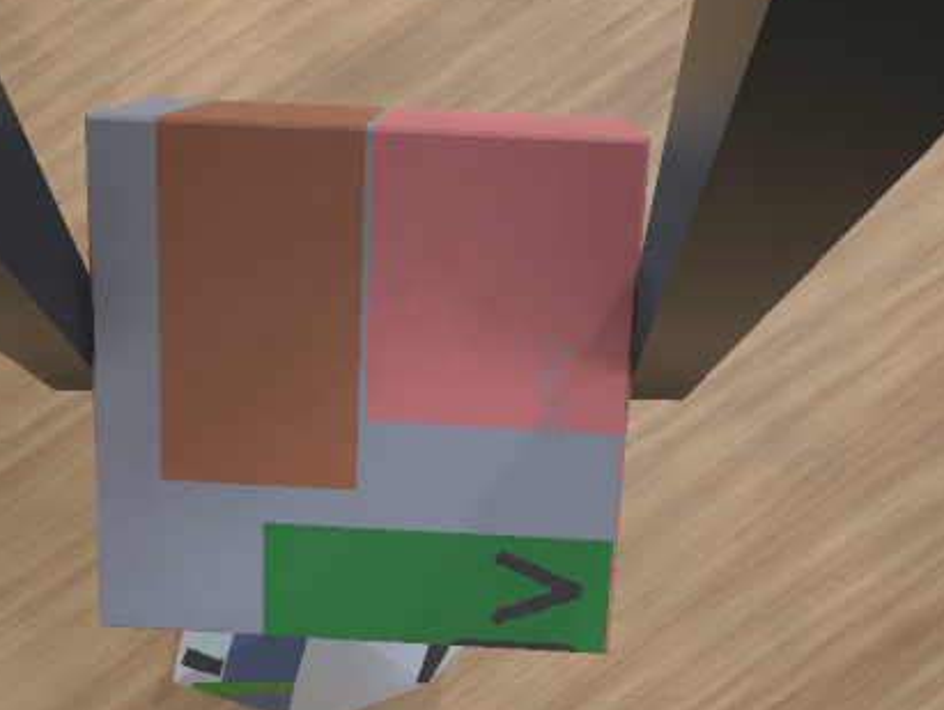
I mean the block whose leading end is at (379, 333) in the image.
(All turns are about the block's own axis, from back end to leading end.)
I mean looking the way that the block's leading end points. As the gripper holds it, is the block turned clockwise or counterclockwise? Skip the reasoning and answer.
clockwise
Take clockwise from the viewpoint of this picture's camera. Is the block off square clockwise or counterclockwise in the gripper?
clockwise
